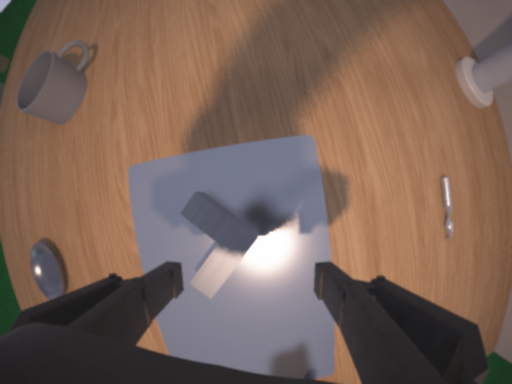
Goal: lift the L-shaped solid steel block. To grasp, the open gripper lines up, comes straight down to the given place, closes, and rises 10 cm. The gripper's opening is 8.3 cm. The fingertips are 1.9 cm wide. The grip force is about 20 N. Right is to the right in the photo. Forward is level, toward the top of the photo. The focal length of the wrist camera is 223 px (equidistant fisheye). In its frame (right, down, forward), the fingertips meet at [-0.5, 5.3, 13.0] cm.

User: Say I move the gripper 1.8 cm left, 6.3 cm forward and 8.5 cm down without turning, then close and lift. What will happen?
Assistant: A finger catches its edge, and pushes it aside.

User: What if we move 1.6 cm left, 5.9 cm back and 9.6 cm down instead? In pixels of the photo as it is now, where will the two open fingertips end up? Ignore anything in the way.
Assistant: [201, 294] and [276, 296]

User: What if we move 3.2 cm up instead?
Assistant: [163, 296] and [327, 298]
